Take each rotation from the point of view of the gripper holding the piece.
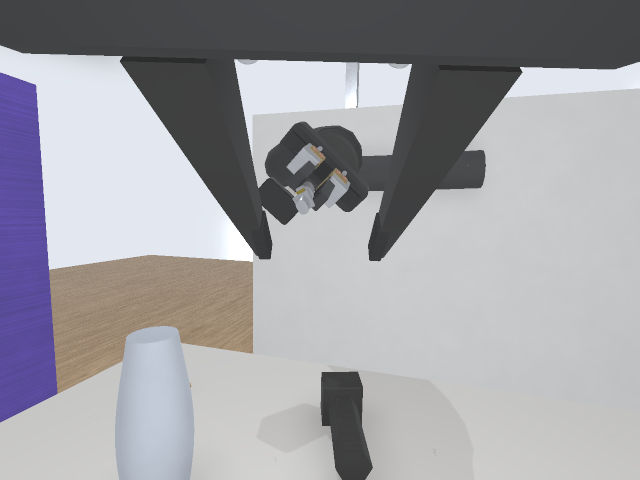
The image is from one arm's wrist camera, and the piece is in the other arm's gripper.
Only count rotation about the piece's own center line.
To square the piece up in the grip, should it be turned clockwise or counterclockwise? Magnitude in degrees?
18° clockwise
